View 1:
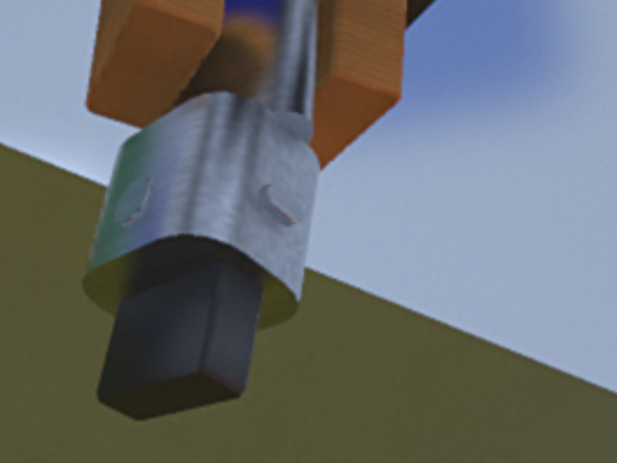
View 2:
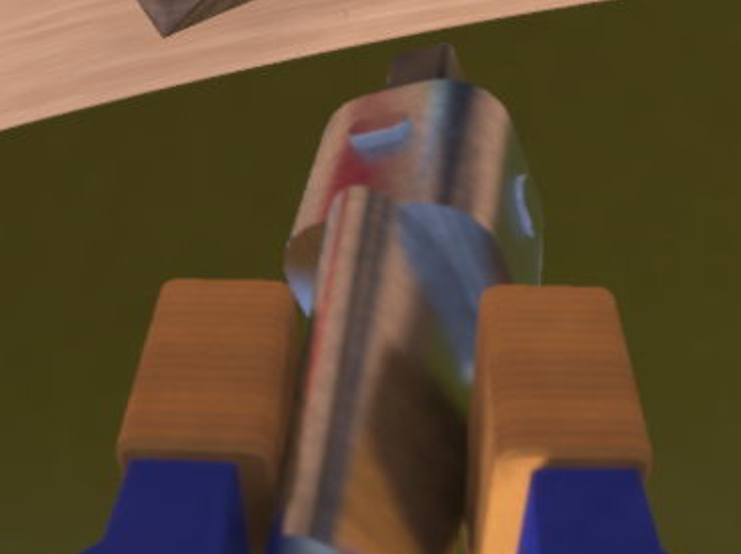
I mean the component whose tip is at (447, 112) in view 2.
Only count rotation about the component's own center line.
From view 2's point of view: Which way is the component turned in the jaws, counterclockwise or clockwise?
counterclockwise
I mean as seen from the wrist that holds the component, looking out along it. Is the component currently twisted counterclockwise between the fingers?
yes
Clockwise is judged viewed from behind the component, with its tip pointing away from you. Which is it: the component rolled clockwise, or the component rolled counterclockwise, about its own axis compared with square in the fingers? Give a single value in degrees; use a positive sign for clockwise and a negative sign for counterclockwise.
-22
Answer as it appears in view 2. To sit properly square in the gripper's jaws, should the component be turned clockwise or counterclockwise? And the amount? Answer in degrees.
22° clockwise
